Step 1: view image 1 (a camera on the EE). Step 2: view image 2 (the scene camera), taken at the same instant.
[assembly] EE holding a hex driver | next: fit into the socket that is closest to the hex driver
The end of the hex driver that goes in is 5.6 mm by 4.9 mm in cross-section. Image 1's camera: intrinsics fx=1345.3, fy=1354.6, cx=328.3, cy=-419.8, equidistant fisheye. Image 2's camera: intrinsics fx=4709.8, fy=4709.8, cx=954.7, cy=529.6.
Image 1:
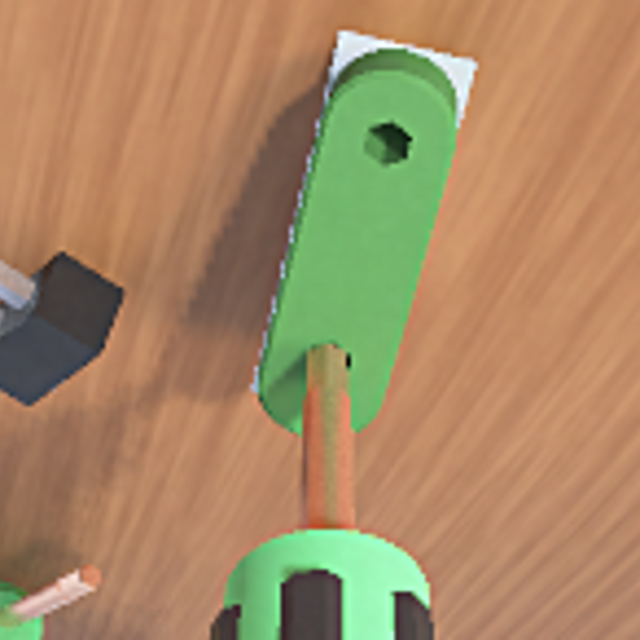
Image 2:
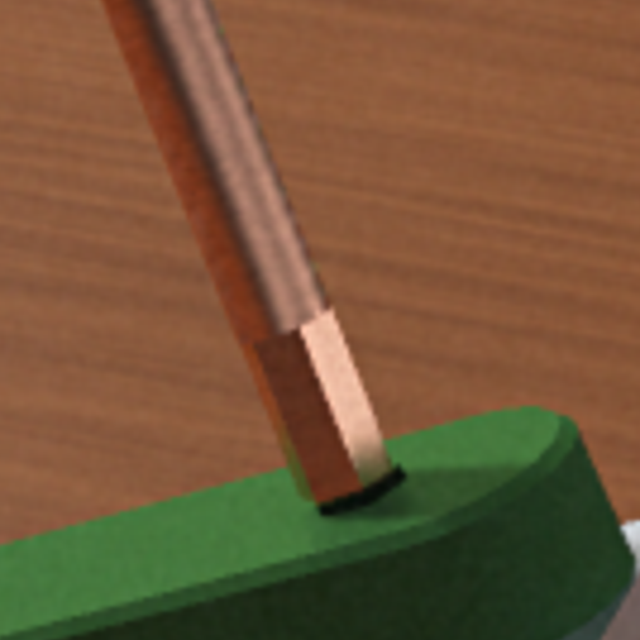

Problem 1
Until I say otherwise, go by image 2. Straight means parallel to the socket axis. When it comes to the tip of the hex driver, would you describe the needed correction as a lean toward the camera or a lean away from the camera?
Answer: Away
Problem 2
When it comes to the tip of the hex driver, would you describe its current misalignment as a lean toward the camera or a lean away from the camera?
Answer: Toward
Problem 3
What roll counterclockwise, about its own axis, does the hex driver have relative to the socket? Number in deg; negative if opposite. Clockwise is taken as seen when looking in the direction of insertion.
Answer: 13
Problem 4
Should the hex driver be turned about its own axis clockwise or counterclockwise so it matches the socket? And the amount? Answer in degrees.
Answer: Clockwise, 13°
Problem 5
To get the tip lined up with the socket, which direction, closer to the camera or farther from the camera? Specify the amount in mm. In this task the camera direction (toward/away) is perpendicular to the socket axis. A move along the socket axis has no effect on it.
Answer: 0 mm
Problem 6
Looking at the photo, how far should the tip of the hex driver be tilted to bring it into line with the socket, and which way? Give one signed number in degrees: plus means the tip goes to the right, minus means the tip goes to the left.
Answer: 3°
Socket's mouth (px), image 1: (328, 361)
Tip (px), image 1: (327, 359)
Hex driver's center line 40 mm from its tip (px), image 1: (326, 567)
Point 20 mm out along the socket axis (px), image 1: (309, 450)
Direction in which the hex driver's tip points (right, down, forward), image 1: [0.00, 0.00, 1.00]
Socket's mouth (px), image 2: (361, 491)
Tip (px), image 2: (349, 488)
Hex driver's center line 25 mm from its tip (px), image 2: (183, 69)
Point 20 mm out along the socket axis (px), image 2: (212, 172)
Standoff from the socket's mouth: 0 mm
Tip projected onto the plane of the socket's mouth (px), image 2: (352, 495)
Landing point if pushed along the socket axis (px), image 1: (327, 358)
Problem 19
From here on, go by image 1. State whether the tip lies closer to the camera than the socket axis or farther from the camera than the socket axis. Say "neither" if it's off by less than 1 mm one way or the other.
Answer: neither
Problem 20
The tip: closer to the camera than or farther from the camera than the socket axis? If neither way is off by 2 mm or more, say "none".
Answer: none
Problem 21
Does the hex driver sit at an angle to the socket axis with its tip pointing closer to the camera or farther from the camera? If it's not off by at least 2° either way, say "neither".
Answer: neither
